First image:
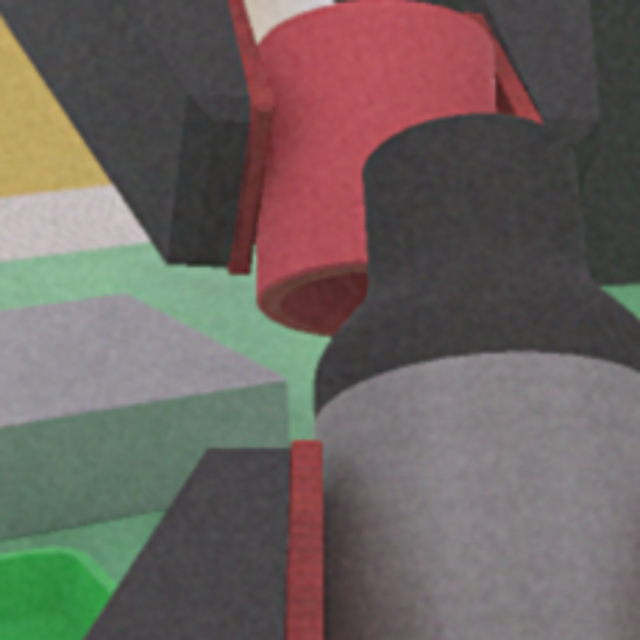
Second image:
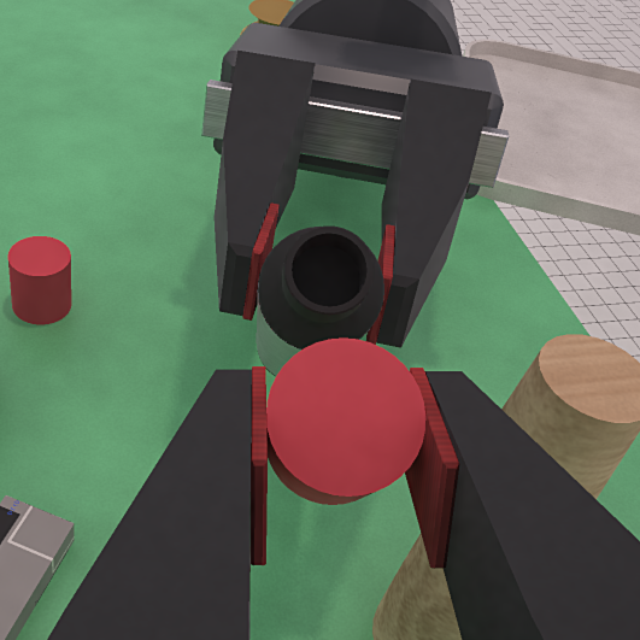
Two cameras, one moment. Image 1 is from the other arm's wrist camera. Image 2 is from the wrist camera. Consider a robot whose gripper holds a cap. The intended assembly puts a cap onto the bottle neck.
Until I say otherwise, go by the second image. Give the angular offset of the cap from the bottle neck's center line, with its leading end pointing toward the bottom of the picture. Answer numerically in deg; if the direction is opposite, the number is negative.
7

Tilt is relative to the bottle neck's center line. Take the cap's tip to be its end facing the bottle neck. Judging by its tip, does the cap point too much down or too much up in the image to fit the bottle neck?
down

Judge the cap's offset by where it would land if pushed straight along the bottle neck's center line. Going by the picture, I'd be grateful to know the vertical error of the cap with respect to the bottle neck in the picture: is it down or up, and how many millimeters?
Down, 27.0 mm

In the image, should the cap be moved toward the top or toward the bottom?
Top

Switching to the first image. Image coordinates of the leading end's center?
(380, 304)

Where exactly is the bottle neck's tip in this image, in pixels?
(467, 165)

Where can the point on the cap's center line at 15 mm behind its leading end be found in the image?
(375, 137)

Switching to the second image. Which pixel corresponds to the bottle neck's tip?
(329, 269)

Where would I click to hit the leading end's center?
(330, 437)

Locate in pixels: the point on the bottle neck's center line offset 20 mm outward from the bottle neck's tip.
(342, 240)

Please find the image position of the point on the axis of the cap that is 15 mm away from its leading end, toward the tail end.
(339, 423)

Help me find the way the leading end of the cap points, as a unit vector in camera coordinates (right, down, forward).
[0.03, 0.27, 0.96]

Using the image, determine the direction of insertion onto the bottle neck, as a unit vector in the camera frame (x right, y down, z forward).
[0.03, 0.15, 0.99]

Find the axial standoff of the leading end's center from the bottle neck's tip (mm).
1.9 mm

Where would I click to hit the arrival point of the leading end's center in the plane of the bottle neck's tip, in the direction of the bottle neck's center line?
(329, 437)

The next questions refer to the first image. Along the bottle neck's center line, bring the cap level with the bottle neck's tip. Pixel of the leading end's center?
(381, 325)
